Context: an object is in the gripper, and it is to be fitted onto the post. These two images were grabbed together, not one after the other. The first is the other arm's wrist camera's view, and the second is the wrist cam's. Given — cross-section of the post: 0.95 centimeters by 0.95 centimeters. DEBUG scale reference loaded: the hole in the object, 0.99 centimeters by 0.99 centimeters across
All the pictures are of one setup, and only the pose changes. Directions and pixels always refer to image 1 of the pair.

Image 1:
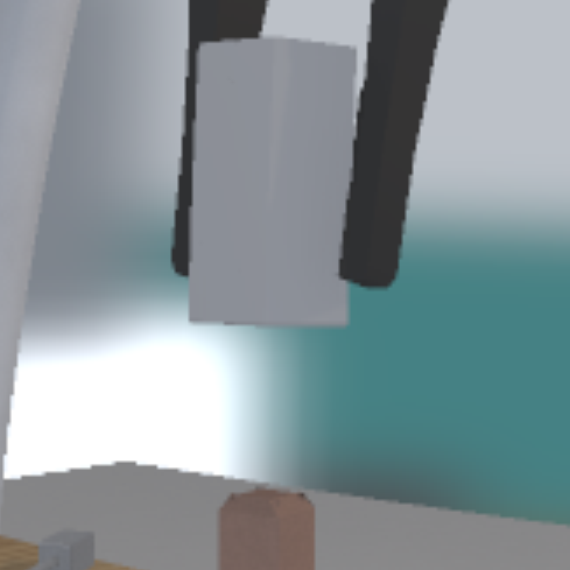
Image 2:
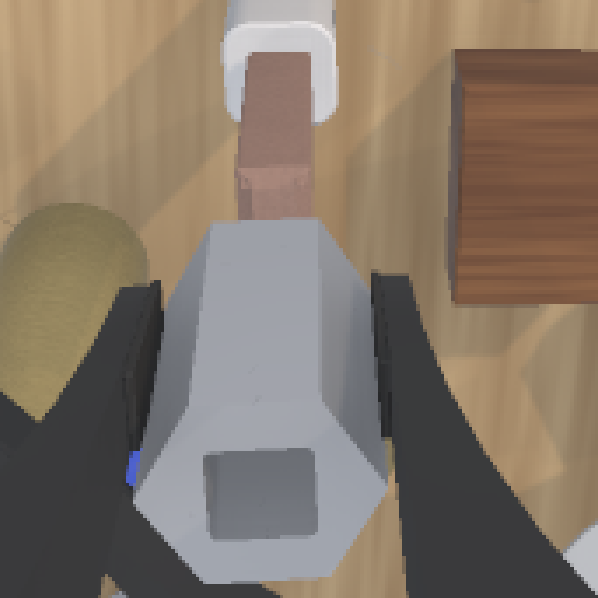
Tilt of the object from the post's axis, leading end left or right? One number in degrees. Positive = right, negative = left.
0
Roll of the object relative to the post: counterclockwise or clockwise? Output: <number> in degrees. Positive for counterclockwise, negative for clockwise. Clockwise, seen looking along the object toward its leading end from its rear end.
0
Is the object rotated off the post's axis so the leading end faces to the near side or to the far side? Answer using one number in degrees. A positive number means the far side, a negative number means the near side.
0
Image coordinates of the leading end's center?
[270, 322]
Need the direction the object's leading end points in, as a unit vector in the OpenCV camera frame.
[-0.03, 1.00, 0.05]

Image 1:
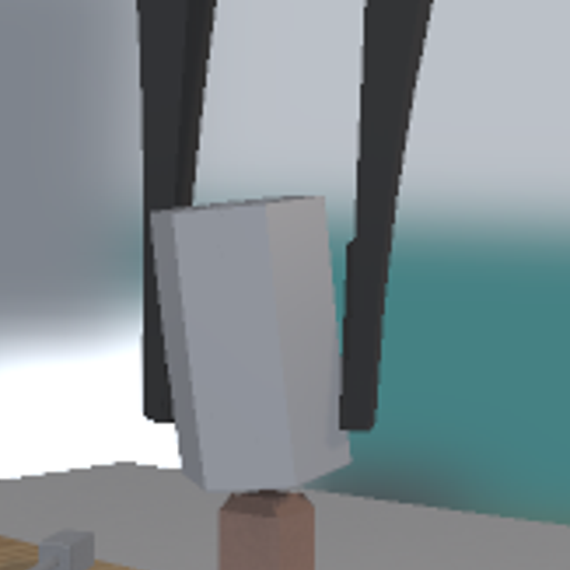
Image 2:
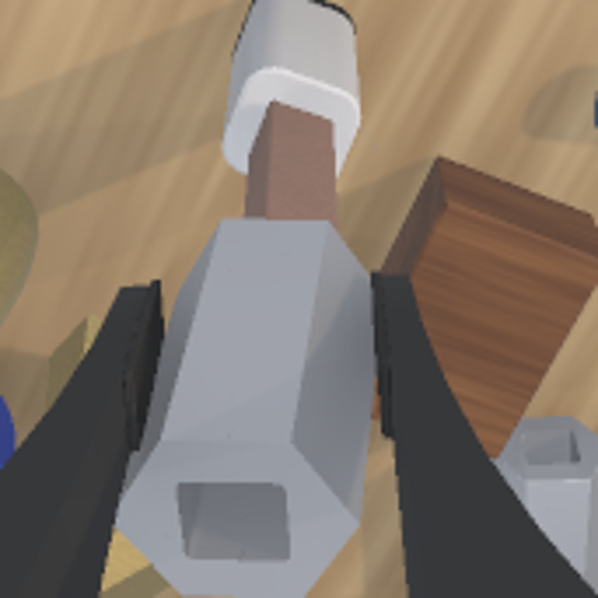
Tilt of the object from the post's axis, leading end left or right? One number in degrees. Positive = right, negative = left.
7
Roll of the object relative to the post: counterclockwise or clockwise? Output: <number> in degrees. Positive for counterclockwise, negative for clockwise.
23
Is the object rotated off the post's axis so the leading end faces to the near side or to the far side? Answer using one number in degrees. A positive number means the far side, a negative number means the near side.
5
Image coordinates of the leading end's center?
[265, 470]
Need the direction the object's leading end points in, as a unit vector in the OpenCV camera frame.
[0.08, 0.98, 0.16]
